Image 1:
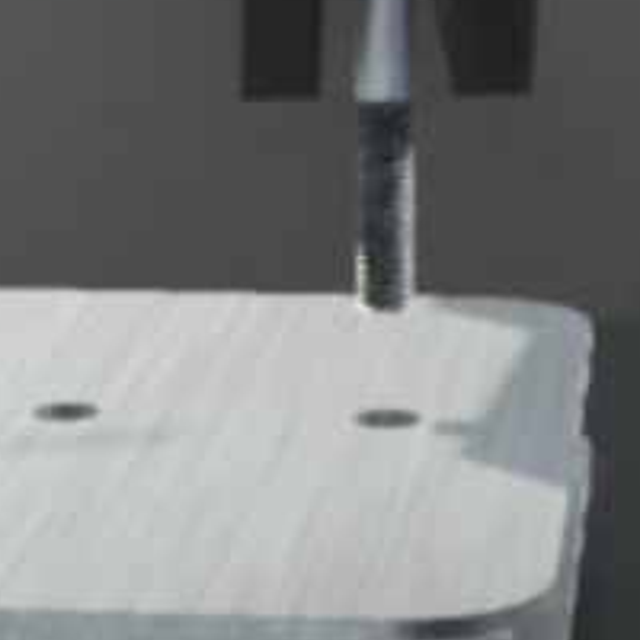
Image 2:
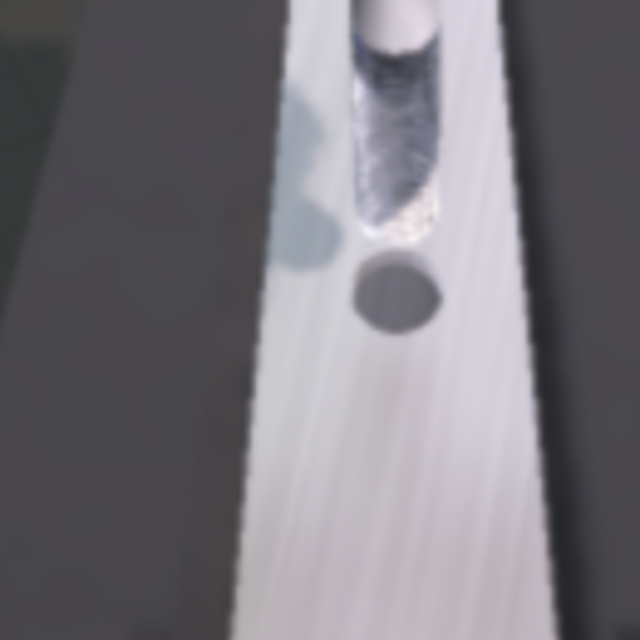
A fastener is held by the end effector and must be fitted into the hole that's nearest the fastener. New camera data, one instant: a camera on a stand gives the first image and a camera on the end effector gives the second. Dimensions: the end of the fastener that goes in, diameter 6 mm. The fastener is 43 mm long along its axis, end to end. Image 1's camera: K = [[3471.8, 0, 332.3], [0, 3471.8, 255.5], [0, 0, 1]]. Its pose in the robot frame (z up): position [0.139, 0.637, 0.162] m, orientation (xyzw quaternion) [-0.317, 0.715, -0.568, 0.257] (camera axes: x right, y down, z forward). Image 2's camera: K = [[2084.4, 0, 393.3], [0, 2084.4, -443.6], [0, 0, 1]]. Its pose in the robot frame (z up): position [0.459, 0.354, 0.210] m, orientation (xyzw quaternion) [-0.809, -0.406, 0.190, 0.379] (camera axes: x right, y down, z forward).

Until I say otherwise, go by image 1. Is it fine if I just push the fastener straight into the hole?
Yes. It's lined up and straight, so guide it straight in.
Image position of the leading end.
(385, 307)
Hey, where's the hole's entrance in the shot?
(386, 418)
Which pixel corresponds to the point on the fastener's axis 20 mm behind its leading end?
(385, 114)
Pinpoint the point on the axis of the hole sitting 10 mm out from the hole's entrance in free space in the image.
(386, 323)
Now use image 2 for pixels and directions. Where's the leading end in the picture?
(397, 209)
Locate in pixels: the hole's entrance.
(396, 290)
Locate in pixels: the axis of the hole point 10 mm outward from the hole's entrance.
(396, 215)
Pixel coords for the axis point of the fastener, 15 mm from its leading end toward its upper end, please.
(395, 80)
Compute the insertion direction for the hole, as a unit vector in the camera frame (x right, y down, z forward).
[0.00, 0.77, 0.64]
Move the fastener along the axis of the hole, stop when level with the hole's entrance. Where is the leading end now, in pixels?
(396, 296)
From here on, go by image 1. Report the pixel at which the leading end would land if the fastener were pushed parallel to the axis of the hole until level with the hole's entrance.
(385, 417)
